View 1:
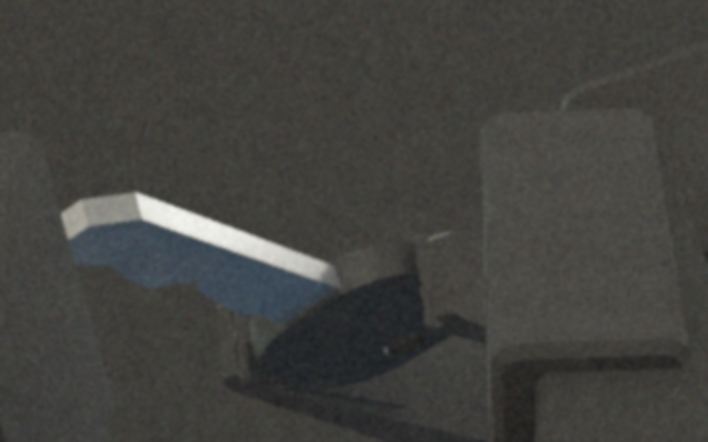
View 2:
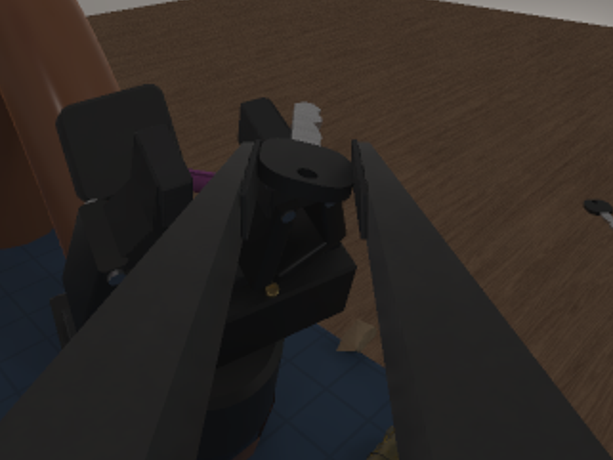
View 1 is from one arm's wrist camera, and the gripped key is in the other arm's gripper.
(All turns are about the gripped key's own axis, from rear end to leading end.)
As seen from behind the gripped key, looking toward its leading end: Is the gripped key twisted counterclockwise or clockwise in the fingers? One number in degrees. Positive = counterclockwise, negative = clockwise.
-14.7
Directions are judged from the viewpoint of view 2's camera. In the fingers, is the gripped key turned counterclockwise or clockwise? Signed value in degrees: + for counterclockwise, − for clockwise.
-14.7
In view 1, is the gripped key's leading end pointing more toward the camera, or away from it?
Toward
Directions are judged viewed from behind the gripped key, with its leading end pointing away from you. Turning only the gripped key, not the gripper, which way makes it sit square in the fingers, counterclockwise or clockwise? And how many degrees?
14.7 degrees counterclockwise
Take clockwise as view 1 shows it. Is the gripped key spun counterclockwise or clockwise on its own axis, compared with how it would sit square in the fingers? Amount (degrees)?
14.7 degrees counterclockwise
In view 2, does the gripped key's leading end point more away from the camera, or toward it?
Away
